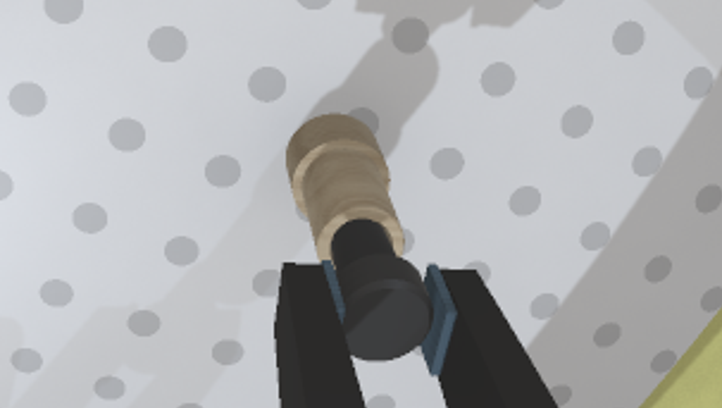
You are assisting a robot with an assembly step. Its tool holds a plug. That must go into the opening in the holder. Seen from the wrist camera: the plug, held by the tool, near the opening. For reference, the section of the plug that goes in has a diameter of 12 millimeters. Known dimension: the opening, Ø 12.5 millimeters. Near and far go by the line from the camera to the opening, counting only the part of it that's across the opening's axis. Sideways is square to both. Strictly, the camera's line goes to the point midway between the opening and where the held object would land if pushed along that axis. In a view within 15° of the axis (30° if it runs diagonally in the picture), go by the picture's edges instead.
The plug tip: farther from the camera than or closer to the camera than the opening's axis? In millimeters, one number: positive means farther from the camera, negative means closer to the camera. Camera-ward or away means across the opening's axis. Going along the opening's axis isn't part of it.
-6.1
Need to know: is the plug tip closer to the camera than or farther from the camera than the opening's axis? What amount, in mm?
Closer, 6.1 mm
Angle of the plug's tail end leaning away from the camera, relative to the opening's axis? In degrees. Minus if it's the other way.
1
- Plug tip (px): (358, 242)
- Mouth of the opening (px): (361, 247)
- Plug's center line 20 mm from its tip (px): (380, 308)
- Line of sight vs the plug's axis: 35°
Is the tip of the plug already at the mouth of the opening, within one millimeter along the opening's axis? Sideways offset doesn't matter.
No
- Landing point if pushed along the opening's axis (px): (352, 222)
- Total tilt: 1°
